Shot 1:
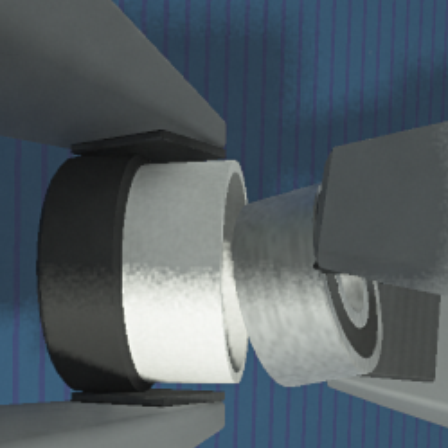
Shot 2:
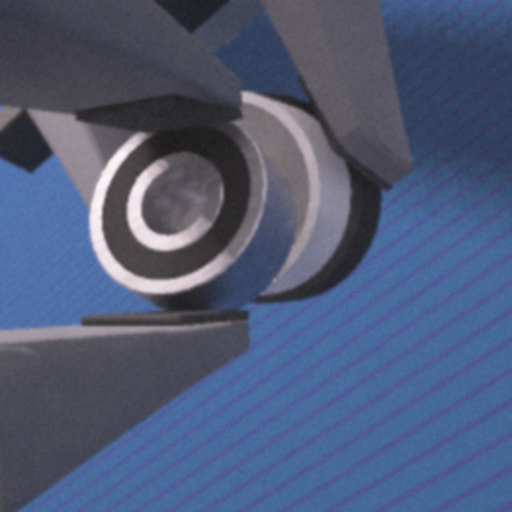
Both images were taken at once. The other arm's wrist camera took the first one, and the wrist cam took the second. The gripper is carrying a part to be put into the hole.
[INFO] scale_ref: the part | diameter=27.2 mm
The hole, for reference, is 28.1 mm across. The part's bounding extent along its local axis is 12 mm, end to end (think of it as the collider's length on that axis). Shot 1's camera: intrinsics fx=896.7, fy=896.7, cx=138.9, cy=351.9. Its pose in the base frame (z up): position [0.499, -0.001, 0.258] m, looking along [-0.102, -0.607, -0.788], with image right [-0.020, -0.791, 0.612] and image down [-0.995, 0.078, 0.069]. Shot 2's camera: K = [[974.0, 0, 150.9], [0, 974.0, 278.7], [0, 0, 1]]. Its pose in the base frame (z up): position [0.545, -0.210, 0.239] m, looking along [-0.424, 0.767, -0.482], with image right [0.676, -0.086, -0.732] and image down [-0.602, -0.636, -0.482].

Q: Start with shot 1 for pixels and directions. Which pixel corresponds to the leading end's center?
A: (273, 294)
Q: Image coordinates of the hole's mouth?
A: (237, 273)
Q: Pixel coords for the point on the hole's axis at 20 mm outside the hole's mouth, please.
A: (384, 270)
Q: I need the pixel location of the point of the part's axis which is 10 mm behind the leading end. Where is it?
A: (339, 279)
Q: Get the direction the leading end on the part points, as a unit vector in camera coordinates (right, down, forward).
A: [-0.85, 0.18, 0.49]
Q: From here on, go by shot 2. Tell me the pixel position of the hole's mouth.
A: (222, 194)
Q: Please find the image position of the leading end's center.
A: (209, 230)
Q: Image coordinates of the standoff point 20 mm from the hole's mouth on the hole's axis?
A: (153, 185)
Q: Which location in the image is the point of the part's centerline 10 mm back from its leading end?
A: (178, 205)
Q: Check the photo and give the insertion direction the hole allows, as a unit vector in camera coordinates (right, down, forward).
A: [0.52, -0.01, 0.85]
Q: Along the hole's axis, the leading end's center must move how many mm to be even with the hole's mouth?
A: 4.6 mm
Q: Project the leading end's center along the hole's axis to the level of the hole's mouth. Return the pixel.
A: (223, 231)
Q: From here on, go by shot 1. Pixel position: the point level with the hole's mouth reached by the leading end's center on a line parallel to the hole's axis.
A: (242, 294)
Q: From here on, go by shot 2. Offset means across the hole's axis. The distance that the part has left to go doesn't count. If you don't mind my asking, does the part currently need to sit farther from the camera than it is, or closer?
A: farther
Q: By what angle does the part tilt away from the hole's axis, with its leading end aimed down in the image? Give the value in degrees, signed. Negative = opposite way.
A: 19.1
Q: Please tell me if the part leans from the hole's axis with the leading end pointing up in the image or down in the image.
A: down
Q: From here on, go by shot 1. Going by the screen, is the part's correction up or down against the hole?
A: The correction is up on the screen.
